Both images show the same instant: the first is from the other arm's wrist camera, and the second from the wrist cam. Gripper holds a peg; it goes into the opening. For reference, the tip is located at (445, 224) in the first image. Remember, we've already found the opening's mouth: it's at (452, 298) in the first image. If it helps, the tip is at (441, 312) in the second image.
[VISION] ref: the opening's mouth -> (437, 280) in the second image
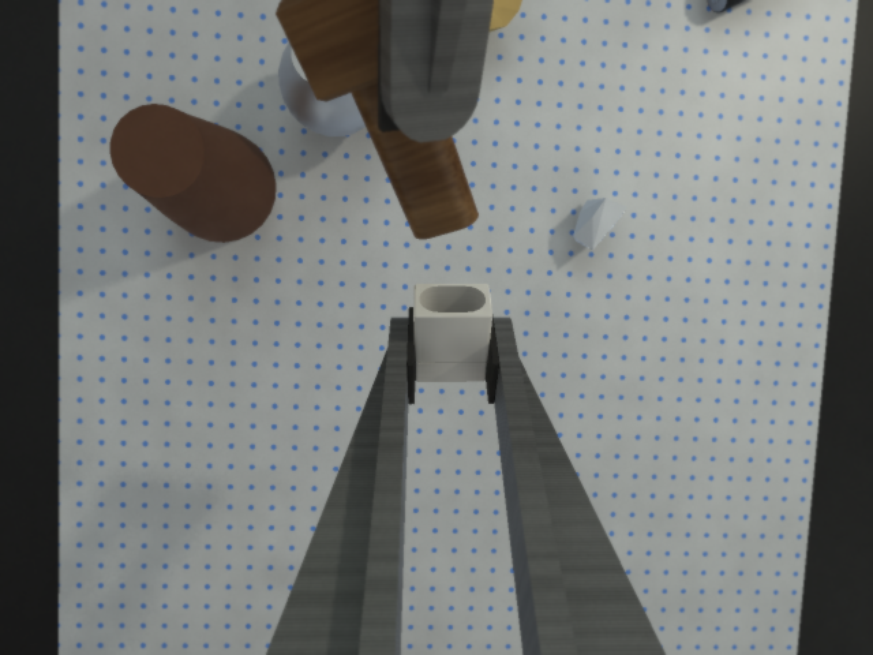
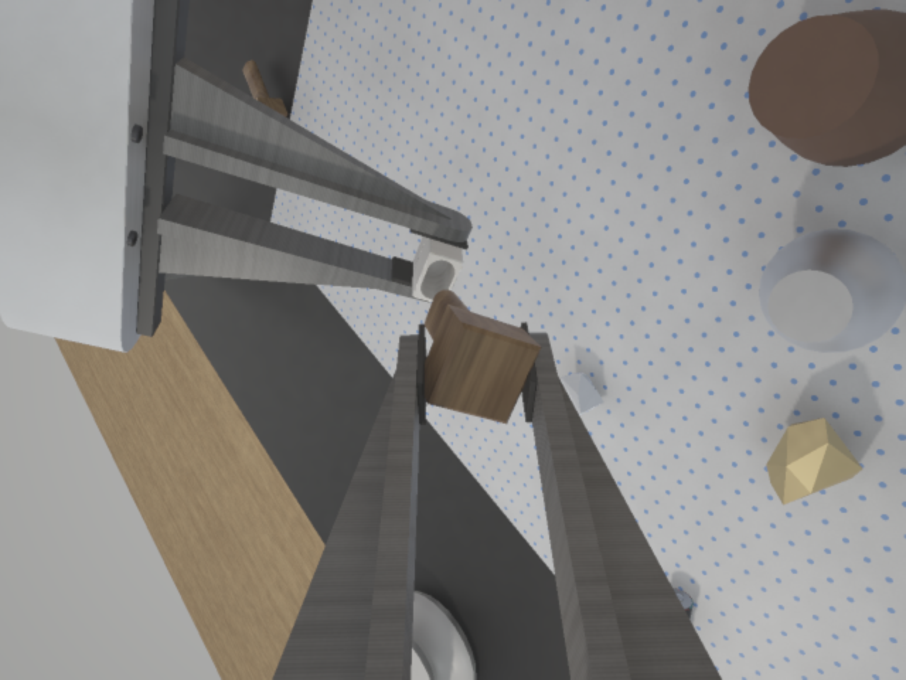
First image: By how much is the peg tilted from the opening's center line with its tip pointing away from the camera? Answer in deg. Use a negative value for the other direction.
-3
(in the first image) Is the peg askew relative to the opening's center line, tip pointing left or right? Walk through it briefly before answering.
Tip at (445, 224)
30 mm back along its center line: (391, 83)
If it were straight, that would be at (449, 77)
The difference has a component of 58.9 px left
At about 5.68 px/mm, that's 58.9 / 5.68 = 10.4 mm
Its rear end leans asin(10.4 / 30) = 20° that way, so its tip points right
Answer: right
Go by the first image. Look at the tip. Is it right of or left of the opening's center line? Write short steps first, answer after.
Tip at (445, 224), opening at (452, 298)
Gap along the axis ≈ 21.1 mm
Pushed straight in, it lands at (443, 298)
Its miss has a component of 8.6 px left
Scale that way ≈ 4.17 px/mm
Offset = 8.6 / 4.17 = 2.1 mm
Answer: left
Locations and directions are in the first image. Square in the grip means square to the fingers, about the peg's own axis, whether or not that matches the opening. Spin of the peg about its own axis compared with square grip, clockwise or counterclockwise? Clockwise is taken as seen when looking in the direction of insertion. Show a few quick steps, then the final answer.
Across its tip, its midline runs from (414, 233) to (478, 214)
Square in the fingers, that would run from (415, 239) to (475, 208)
So it's rolled about 23° clockwise
Answer: clockwise
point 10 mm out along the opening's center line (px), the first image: (453, 265)
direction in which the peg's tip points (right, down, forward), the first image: [0.34, 0.72, 0.61]
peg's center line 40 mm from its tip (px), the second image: (476, 362)
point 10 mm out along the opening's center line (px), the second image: (438, 297)
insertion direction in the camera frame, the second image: [-0.04, -0.62, 0.78]
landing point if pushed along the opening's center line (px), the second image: (439, 275)
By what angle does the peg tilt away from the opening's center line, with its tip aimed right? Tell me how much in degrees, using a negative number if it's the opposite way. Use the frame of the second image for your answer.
-11
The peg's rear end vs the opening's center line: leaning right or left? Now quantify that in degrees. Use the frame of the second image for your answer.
right, 11°
